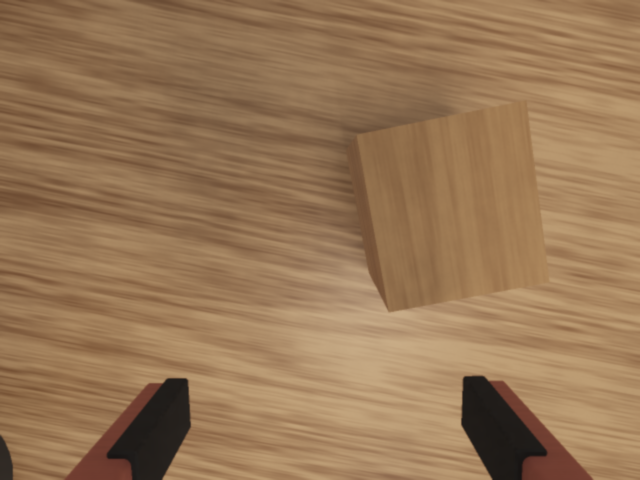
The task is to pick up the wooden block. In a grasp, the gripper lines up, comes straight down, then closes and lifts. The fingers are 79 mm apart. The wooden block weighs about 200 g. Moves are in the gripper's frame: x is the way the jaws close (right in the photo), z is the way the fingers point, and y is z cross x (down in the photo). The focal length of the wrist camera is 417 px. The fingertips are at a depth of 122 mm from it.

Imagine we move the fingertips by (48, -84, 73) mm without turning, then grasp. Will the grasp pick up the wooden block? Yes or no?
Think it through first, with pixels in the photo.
Open fingertips: (343, 135) and (524, 132)
Their height above the table: 47 mm
Way in: clear.
The fingers overlap it by 27 mm from their tips.
Width at the pads: 64 mm
Once gripped, the pads press on it about 5° from head-on.
Weight: about 200 g
Center of mass: (430, 205), 32 mm horizontally from the middle of where it's gripped
The pads can hold that.
Answer: Yes
